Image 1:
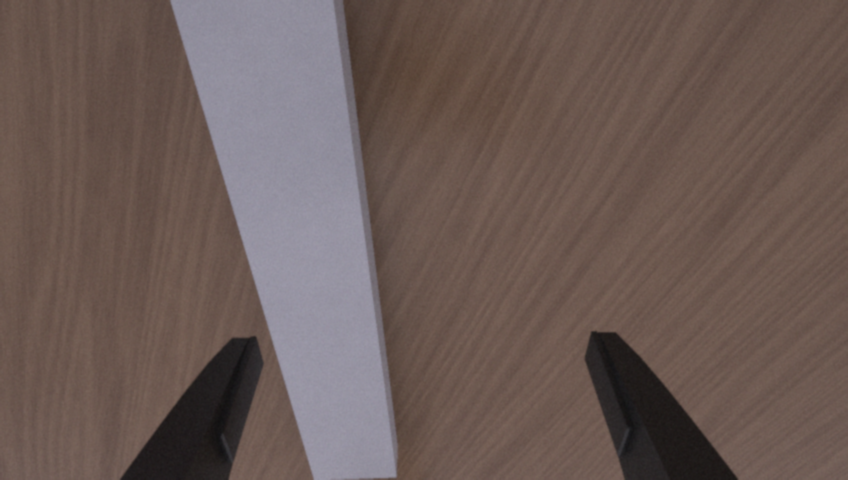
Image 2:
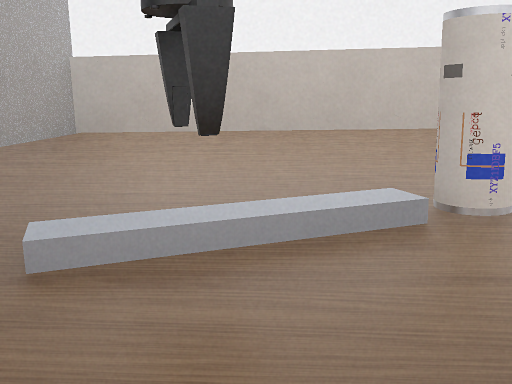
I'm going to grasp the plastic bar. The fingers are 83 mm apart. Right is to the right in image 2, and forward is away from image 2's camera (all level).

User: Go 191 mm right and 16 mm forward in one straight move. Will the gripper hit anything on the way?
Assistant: Yes.
